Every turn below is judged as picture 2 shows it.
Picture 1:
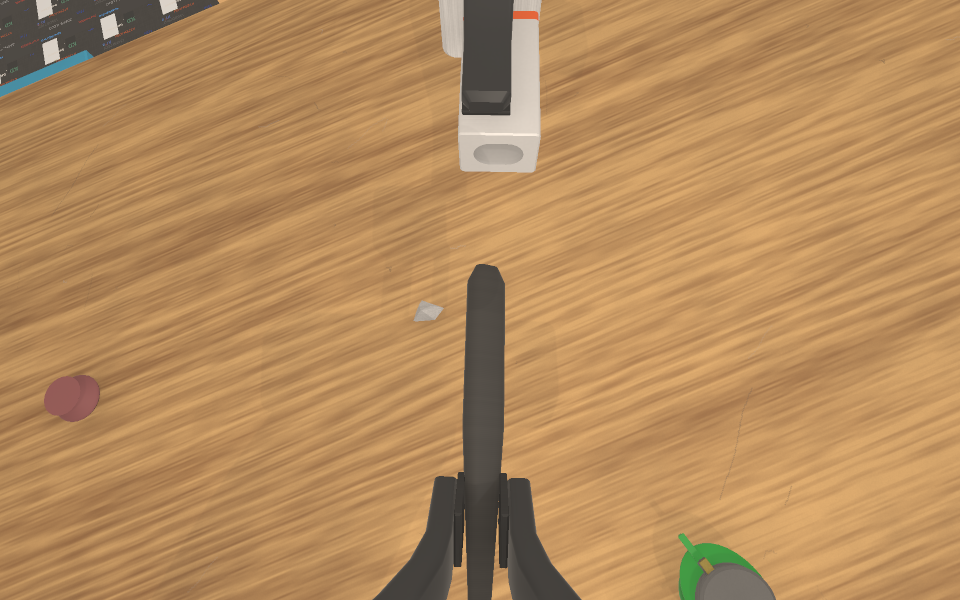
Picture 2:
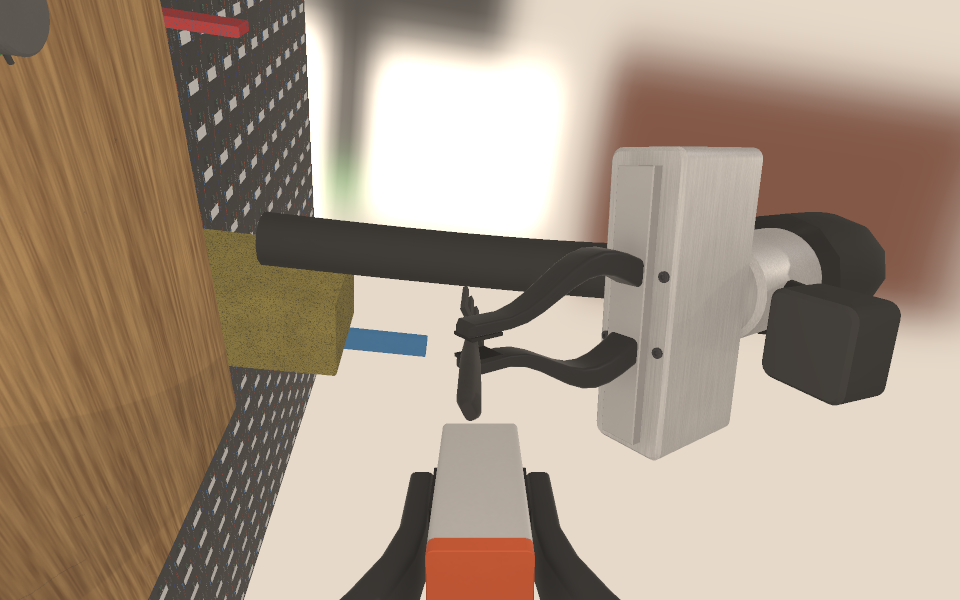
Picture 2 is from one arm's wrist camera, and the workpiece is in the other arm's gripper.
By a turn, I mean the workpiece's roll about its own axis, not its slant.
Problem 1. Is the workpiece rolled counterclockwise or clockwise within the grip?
counterclockwise
